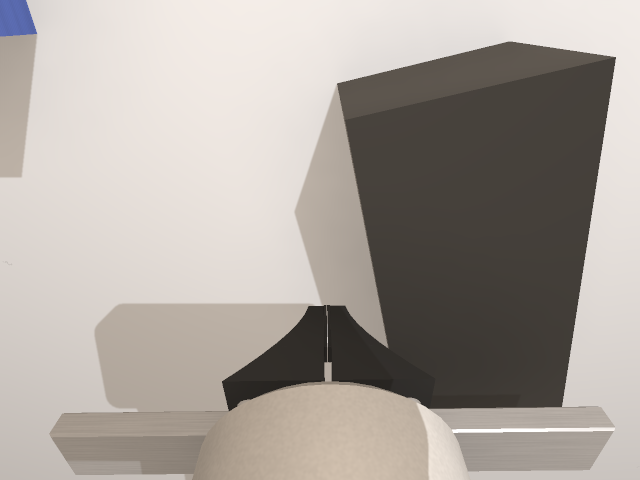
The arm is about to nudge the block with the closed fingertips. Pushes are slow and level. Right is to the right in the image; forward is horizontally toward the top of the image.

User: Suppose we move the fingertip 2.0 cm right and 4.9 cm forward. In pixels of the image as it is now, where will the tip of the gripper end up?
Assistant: (400, 176)

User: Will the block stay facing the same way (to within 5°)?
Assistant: No.
